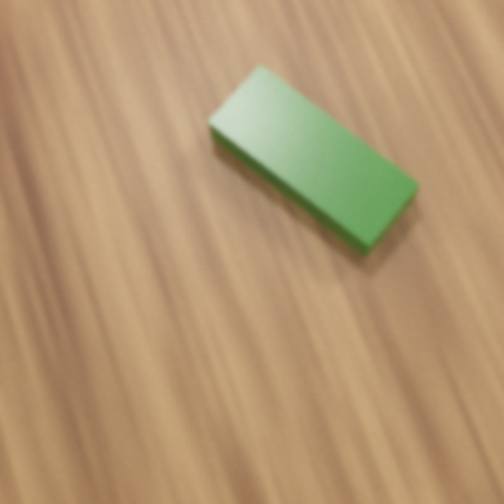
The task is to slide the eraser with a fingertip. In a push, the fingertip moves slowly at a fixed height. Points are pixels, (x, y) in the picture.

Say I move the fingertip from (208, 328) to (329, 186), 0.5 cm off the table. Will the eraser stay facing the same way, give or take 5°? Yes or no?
No
